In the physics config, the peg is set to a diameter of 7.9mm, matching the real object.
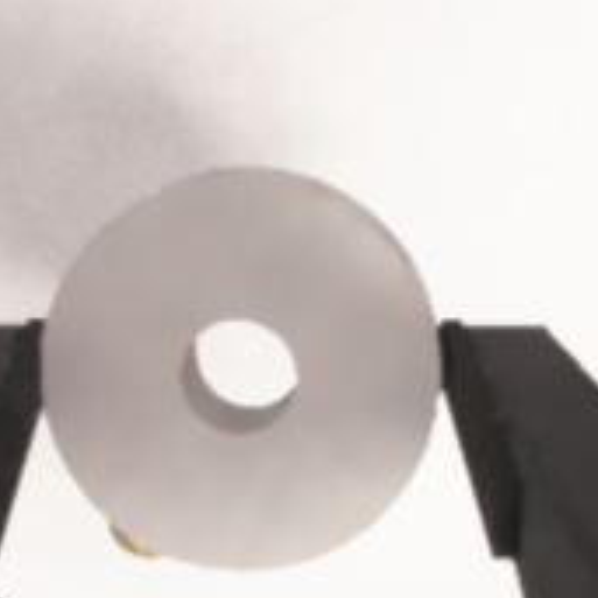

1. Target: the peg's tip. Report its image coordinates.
(149, 530)
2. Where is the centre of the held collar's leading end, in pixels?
(251, 353)
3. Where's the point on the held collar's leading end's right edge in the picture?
(439, 369)
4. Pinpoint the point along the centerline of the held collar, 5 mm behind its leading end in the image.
(244, 365)
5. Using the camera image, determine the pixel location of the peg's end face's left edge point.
(126, 528)
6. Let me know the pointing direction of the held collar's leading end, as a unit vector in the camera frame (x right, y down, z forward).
[0.11, -0.16, 0.98]
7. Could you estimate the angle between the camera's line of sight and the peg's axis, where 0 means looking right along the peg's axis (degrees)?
27°
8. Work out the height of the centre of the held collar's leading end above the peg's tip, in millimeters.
9.6 mm
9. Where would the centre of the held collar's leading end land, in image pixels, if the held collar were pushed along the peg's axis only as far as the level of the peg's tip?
(250, 313)
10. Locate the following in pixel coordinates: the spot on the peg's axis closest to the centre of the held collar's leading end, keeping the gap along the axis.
(143, 581)
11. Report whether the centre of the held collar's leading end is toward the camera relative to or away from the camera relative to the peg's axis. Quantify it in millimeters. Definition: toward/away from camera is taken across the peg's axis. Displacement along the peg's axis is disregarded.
toward, 21.3 mm
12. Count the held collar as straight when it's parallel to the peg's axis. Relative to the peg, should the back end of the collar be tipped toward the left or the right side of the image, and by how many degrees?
Toward the right side, 7 degrees
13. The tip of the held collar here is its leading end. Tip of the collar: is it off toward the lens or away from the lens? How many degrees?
Away from the lens, 9°
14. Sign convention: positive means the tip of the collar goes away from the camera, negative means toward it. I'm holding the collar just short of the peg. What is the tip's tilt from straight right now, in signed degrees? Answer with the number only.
9
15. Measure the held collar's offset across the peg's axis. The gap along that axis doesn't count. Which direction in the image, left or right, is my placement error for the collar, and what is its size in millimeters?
Right, 7.7 mm
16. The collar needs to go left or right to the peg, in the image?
Left
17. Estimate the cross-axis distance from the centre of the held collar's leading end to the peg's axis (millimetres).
22.6 mm
